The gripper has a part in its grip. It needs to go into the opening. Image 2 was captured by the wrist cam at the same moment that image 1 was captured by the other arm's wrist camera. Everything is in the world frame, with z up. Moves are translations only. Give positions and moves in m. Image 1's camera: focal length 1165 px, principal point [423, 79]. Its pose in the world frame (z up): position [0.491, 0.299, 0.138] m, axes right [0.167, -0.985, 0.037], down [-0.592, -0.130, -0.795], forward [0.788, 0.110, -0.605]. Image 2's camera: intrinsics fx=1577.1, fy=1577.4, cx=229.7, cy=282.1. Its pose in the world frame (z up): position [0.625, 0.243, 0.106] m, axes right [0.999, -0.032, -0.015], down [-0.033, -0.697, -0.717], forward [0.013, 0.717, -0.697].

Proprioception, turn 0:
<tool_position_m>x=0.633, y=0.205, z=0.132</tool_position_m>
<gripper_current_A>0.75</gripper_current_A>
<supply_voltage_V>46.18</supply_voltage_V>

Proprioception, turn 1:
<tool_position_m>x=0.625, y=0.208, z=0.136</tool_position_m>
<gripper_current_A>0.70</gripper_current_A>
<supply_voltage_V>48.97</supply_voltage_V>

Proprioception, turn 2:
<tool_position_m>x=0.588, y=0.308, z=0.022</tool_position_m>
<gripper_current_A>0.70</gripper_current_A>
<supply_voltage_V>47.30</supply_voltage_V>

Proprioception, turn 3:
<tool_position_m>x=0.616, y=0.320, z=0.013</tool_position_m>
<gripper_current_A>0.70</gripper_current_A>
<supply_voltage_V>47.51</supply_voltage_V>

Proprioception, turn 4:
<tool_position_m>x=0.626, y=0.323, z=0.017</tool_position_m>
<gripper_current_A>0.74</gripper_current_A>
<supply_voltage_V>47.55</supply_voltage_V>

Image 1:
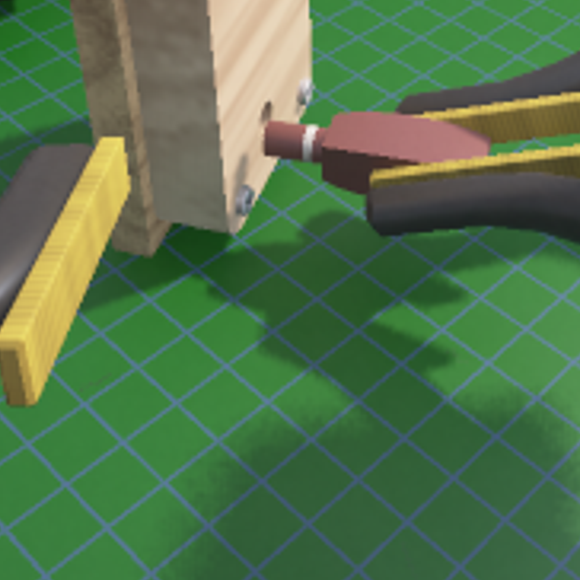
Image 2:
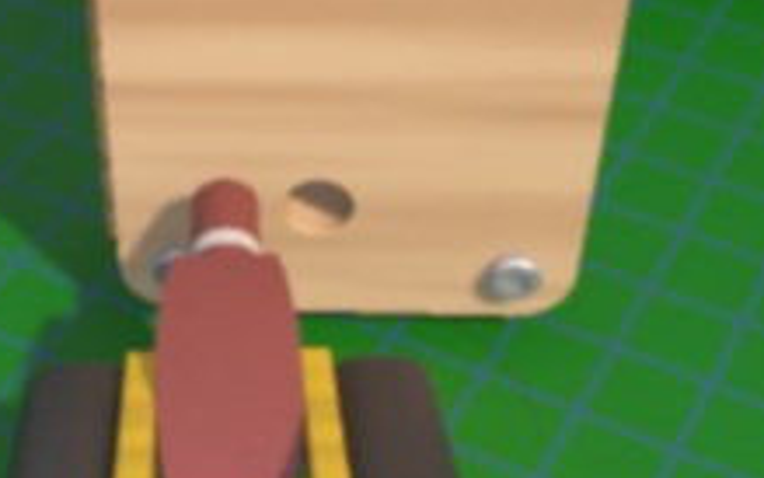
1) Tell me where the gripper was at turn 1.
x=0.625, y=0.208, z=0.136

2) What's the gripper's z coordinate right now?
0.017 m

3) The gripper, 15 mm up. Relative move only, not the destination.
x=0.000, y=0.000, z=0.015

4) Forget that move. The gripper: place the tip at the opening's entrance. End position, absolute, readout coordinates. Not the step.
x=0.634, y=0.326, z=0.014
